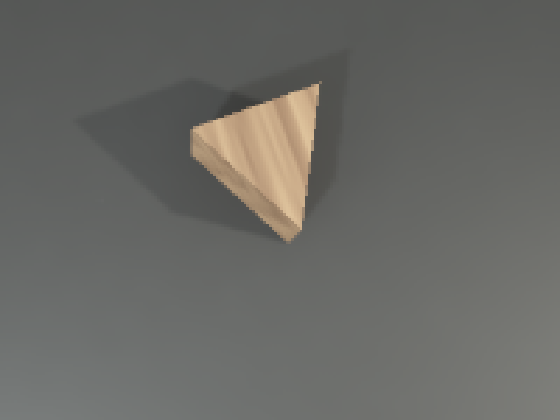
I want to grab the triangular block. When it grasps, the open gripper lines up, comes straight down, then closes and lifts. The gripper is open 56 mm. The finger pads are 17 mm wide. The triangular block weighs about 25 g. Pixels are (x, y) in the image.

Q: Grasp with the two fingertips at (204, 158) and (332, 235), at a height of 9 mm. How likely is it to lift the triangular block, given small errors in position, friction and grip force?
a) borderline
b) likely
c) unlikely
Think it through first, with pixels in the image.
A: Way in: a finger hits the triangular block at (204, 140).
Answer: c
